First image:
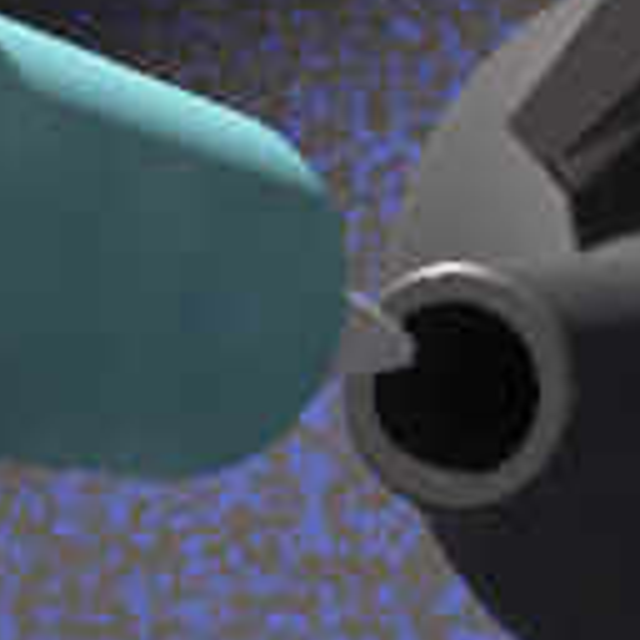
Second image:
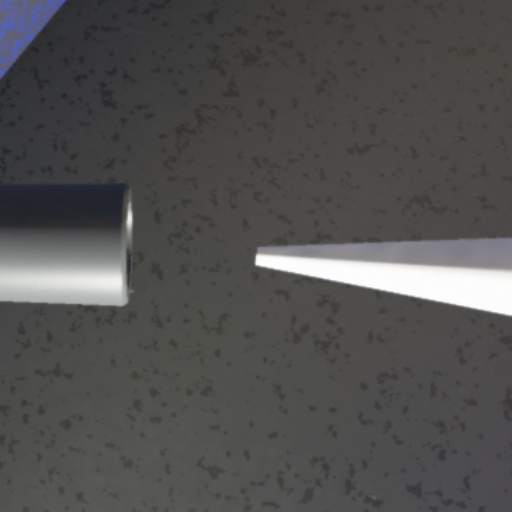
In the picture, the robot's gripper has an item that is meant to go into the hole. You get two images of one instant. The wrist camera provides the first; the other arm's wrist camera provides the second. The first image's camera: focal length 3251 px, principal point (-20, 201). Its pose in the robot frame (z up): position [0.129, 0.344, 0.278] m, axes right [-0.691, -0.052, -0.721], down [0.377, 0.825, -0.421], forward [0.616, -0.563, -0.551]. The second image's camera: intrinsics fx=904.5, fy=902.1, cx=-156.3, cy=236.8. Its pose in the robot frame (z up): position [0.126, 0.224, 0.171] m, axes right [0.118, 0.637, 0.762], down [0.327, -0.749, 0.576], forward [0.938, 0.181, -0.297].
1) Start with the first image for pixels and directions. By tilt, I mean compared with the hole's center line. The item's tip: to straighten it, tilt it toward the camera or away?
Toward, by 4°.

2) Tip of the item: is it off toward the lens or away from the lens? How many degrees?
Away from the lens, 4°

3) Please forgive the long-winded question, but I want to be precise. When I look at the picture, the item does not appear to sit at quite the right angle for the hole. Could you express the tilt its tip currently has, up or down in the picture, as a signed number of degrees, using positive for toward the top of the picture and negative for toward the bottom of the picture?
-7°

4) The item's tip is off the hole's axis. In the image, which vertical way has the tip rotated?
Down

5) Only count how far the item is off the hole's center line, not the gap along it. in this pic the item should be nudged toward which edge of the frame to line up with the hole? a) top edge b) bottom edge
b

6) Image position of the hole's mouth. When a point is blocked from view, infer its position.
(454, 389)

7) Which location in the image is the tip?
(398, 350)

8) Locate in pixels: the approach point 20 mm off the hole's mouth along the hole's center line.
(298, 414)

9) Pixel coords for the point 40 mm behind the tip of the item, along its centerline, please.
(44, 258)

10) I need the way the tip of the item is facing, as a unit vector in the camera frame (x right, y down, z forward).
[0.43, 0.12, 0.89]

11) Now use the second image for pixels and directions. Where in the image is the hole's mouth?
(129, 244)

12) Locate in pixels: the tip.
(257, 255)

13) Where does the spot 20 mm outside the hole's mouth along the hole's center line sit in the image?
(350, 248)

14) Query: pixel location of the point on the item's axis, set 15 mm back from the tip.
(445, 270)

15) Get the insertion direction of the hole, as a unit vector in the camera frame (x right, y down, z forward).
[-0.94, -0.02, 0.35]

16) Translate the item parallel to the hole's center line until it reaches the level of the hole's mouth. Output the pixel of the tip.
(127, 253)

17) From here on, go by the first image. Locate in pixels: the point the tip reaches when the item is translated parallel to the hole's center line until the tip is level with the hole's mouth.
(483, 339)
